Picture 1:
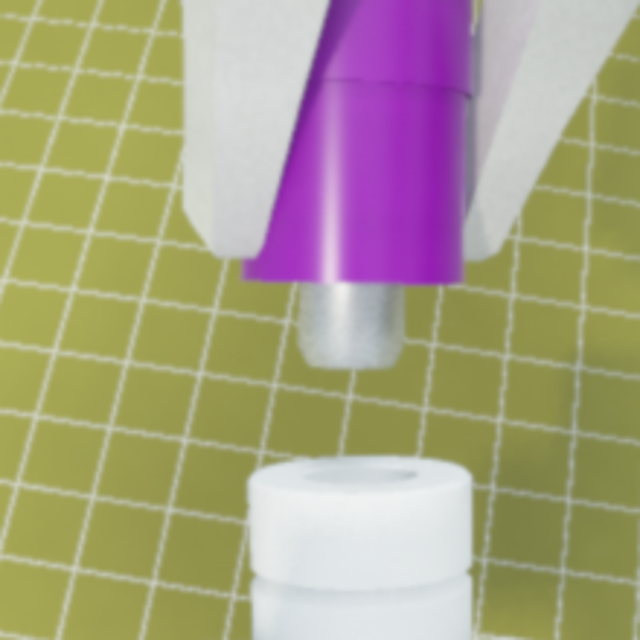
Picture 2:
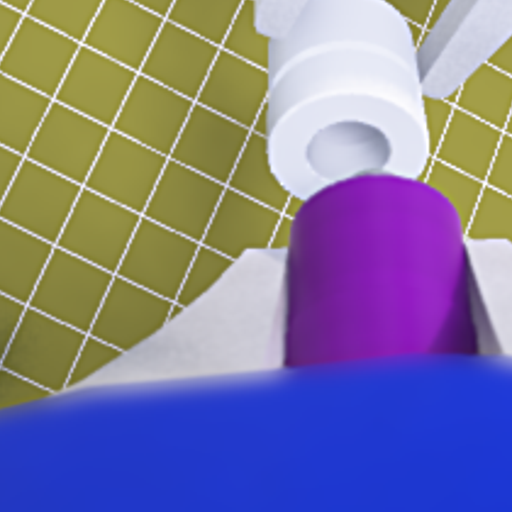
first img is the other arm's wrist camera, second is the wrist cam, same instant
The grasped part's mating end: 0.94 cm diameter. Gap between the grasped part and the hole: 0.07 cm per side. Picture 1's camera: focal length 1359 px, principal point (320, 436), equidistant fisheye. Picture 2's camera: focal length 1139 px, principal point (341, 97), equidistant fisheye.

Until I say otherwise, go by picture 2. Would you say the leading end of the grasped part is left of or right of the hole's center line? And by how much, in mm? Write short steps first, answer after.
Tip at (373, 192), hole at (348, 153)
Gap along the axis ≈ 10.7 mm
Pushed straight in, it lands at (368, 134)
Its miss has a component of 21.3 px right
Scale that way ≈ 7.82 px/mm
Offset = 21.3 / 7.82 = 2.7 mm
Final answer: right, 2.7 mm
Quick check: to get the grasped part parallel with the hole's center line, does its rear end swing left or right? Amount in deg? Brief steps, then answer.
Tip at (373, 192)
20 mm back along its center line: (379, 320)
If it were straight, that would be at (386, 320)
The difference has a component of 6.6 px left
At about 9.3 px/mm, that's 6.6 / 9.3 = 0.7 mm
Its rear end leans asin(0.7 / 20) = 2° that way, so its tip points right
Final answer: right, 2°
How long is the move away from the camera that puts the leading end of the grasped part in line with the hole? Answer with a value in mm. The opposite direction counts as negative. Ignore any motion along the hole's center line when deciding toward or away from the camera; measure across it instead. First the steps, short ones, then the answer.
Picture 2: tip at (373, 192), hole at (348, 153)
Picture 1: tip at (350, 365), hole at (360, 473)
Let g be the gap along the axis, d the offset away from picture 2's camera, and s the offset to the right in picture 2
s ≈ 2.7 mm
In picture 2 it looks 4.8 mm out along the axis: 0.67 g + 0.74 d - 0.01 s = 4.8
In picture 1 it looks 9.8 mm out along the axis: 0.99 g + 0.15 d - 0.09 s = 9.8
Solving: g = 10.6 mm, d = -3.1 mm
Final answer: +3.1
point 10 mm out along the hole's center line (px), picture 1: (358, 367)
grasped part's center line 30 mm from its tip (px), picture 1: (355, 32)
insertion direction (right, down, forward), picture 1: [0.02, 0.99, 0.14]
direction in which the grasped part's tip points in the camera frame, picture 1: [-0.01, 0.99, 0.13]
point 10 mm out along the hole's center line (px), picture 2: (352, 208)
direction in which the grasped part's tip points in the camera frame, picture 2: [-0.01, -0.63, 0.78]
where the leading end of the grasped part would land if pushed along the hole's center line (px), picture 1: (352, 481)
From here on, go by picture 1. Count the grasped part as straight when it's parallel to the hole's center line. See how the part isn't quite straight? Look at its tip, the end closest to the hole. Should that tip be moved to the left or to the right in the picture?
Right
